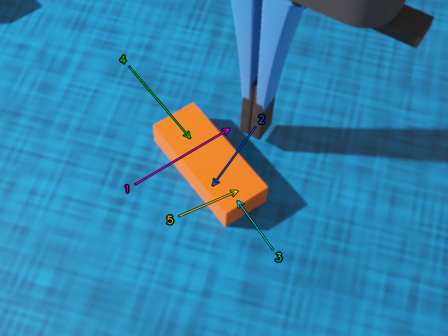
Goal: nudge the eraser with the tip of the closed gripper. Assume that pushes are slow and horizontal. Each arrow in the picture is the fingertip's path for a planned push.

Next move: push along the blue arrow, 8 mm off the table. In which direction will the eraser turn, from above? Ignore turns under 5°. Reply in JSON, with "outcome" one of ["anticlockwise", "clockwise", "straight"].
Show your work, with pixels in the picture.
The push goes from (255, 127) to (213, 185).
In the picture, it goes mostly down.
The center of mass is at (208, 162).
The push's line passes right of the center of mass.
Pushing down, right of the center of mass, turns it clockwise.
Answer: {"outcome": "clockwise"}
